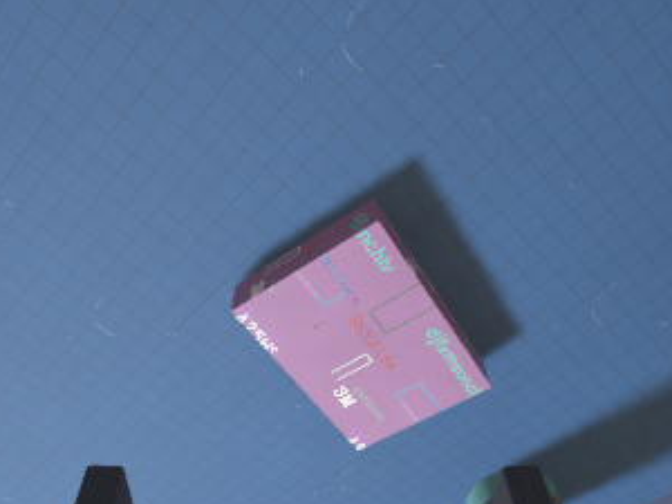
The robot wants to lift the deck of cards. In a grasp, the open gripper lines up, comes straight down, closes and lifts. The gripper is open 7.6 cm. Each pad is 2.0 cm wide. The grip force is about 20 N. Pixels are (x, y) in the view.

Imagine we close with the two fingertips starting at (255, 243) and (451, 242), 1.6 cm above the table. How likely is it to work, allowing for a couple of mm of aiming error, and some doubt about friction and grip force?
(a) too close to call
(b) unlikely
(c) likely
b
